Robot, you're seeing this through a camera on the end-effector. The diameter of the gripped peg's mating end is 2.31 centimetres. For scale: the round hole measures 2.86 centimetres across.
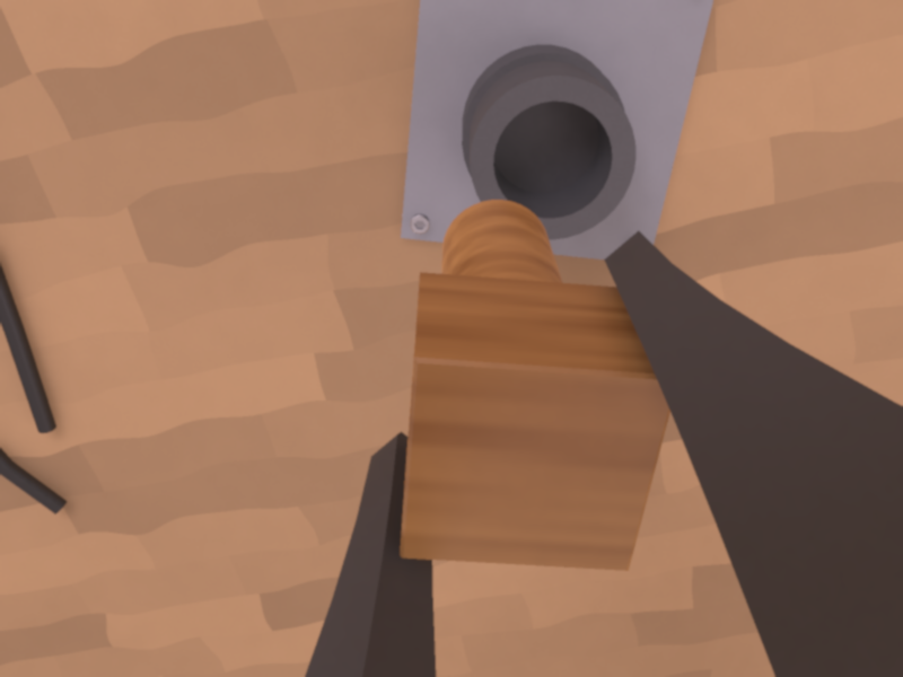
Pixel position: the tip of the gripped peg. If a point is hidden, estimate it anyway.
[495, 249]
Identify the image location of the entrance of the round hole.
[552, 161]
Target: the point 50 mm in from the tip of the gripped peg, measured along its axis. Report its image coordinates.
[513, 366]
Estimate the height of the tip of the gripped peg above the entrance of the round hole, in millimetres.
27.7 mm
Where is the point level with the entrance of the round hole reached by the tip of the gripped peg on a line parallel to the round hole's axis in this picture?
[491, 208]
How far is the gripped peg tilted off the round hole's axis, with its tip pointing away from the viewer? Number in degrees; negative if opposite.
-1
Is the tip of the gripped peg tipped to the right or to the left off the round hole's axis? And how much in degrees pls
Left, 1°
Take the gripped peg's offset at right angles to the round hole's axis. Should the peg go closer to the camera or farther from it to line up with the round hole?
Closer
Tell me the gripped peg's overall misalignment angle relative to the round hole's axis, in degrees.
1°
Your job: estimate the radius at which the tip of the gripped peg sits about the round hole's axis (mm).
18.7 mm
